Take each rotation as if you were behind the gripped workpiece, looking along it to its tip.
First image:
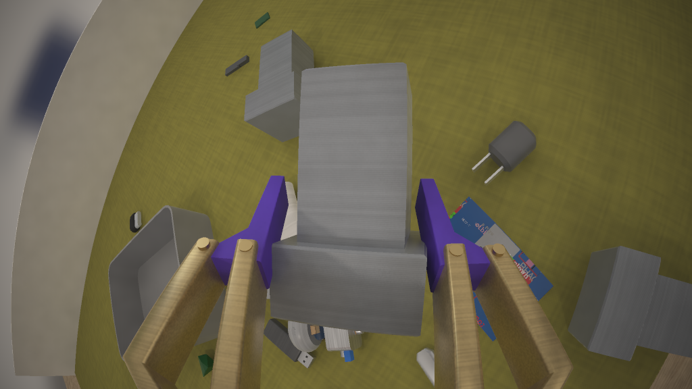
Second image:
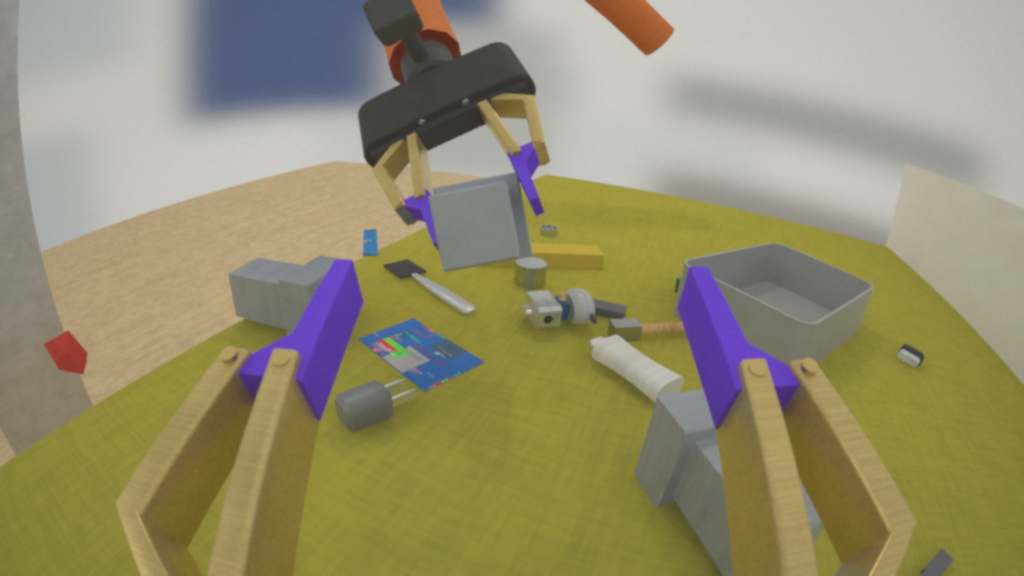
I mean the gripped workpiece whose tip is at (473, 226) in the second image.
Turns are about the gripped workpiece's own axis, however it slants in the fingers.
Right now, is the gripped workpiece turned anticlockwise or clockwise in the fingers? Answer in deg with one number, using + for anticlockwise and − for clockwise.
13

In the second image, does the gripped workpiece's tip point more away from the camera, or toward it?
Toward
